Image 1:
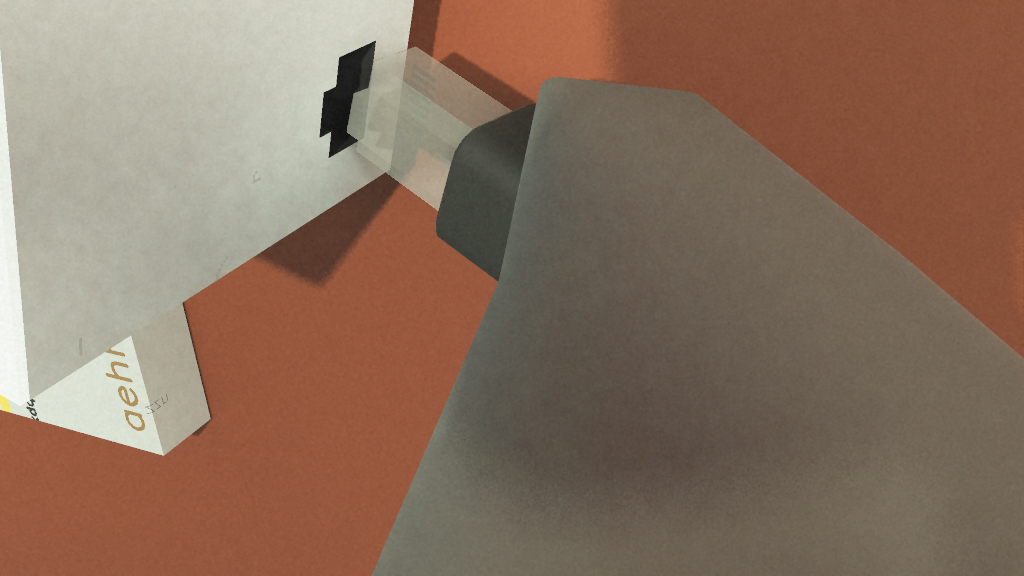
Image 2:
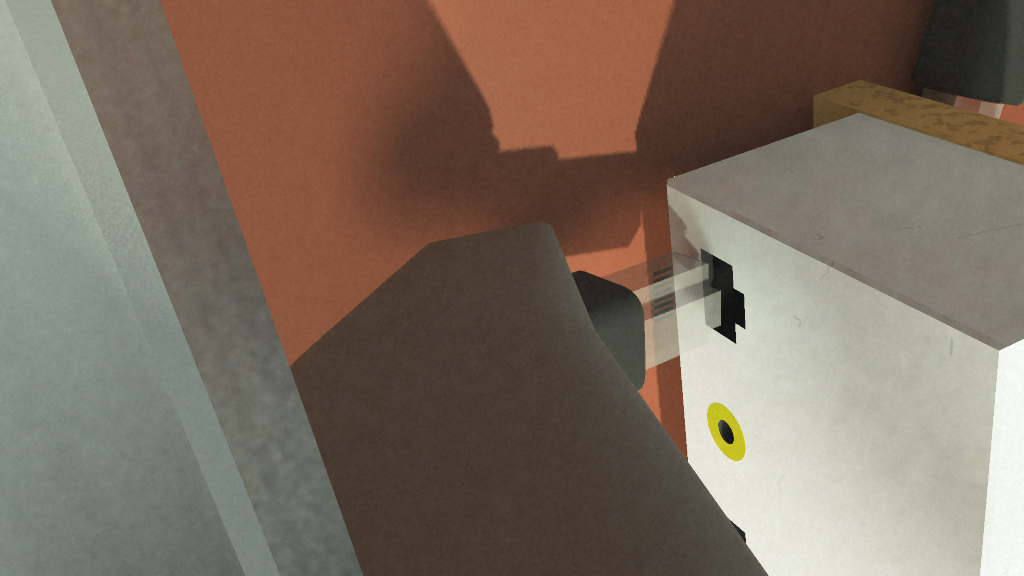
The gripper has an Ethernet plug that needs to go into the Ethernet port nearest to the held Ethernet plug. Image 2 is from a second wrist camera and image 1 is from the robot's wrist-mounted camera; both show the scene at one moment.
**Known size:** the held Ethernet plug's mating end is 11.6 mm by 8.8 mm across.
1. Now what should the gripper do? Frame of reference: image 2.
Swing the Ethernet plug's tail end 12° farther from the camera, pivoting on its leading end. Roll it 3° clockwise, as seen from its tail end. Move the Ethernet plug 1.3 mm down in the image and 2.3 mm closer to the camera. Then slide it straight in.
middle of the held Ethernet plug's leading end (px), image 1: (384, 98)
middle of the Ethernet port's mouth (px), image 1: (352, 99)
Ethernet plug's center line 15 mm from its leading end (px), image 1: (484, 168)
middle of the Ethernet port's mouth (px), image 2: (718, 296)
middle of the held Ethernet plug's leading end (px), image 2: (692, 296)
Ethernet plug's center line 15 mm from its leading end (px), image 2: (609, 328)
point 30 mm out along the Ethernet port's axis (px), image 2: (523, 374)
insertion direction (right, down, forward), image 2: [0.88, -0.32, 0.35]
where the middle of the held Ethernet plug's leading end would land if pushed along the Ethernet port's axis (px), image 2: (706, 290)
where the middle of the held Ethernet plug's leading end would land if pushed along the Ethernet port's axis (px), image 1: (365, 90)

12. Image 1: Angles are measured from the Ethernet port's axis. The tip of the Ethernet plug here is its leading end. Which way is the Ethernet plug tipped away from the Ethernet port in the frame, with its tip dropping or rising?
rising

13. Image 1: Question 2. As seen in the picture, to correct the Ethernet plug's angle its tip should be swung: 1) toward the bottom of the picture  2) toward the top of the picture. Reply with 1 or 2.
1
